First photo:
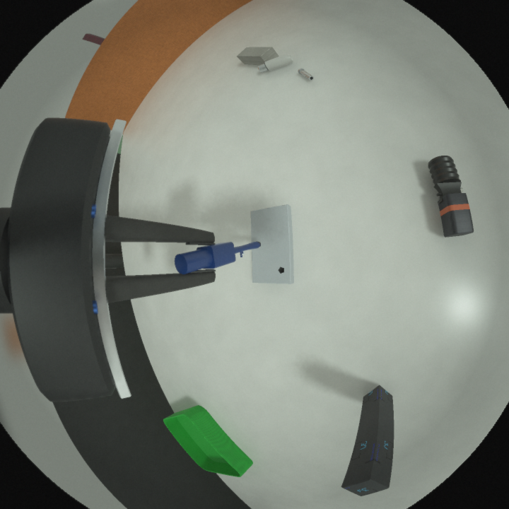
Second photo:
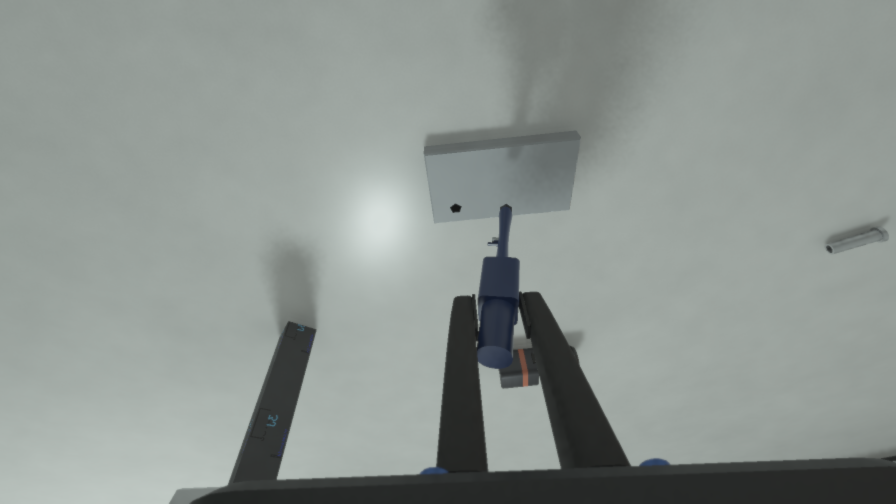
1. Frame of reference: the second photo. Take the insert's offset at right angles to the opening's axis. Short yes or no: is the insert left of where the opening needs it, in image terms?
No
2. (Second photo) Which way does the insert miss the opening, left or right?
right
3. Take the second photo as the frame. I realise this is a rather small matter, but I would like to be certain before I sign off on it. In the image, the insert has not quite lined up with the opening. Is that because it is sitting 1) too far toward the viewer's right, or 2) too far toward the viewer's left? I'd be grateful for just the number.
1
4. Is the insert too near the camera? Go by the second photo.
Yes
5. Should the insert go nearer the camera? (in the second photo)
No
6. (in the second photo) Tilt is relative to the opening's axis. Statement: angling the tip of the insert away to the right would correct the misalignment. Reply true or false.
false
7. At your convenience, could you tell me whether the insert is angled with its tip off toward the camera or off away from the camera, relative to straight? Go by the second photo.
Away
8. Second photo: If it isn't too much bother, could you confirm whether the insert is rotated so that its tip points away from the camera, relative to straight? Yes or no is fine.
Yes
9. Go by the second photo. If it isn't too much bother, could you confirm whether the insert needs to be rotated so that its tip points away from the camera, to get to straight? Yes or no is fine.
No
